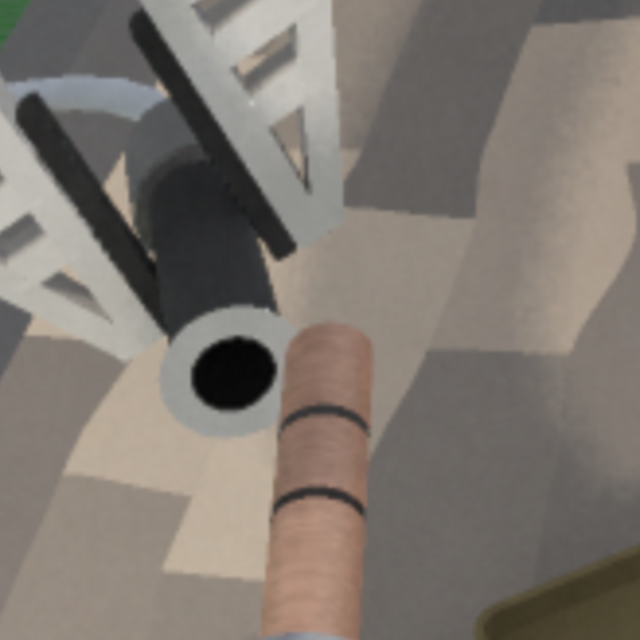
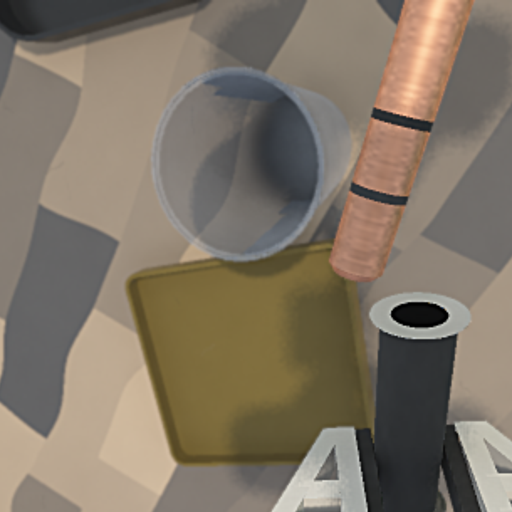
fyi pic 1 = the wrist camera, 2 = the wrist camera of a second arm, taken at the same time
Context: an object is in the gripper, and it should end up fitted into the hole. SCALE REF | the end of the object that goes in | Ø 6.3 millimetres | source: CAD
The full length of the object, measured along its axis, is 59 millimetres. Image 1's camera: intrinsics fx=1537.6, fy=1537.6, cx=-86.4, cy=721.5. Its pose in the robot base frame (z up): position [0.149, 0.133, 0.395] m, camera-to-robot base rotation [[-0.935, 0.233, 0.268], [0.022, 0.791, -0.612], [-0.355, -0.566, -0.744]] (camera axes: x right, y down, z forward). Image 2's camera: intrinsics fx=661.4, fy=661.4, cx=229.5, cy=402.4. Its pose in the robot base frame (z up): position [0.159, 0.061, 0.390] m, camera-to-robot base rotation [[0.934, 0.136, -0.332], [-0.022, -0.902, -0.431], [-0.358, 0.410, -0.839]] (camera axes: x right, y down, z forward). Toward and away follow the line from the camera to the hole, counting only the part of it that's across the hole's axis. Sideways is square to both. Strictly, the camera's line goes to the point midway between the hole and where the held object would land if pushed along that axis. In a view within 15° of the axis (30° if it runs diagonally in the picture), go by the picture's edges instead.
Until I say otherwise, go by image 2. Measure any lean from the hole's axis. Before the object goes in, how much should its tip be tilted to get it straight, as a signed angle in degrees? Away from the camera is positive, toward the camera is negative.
+10°
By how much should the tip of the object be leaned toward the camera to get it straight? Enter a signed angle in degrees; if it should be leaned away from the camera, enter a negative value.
-10°
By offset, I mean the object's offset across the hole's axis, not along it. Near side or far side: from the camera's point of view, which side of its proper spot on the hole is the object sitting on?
Near side
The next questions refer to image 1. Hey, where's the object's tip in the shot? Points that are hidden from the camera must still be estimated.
(329, 345)
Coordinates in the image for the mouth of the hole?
(233, 374)
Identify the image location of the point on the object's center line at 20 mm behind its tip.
(315, 556)
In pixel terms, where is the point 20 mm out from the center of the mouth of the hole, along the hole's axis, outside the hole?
(264, 517)
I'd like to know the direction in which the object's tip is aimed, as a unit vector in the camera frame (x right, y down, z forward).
[0.19, -0.84, 0.51]
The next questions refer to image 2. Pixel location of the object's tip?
(353, 275)
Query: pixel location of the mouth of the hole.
(419, 314)
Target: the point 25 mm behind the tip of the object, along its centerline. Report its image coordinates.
(429, 32)
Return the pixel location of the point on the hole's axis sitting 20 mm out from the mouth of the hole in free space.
(434, 144)
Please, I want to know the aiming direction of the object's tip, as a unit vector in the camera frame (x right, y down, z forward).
[-0.21, 0.86, 0.47]
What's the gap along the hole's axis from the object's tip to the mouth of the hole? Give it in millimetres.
6 mm
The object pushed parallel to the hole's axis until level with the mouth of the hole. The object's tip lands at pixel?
(352, 323)
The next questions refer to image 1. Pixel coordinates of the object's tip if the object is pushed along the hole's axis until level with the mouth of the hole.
(316, 304)
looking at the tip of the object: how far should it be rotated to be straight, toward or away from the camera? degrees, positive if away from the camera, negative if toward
+12°
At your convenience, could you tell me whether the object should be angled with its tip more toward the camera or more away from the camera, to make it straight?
Away
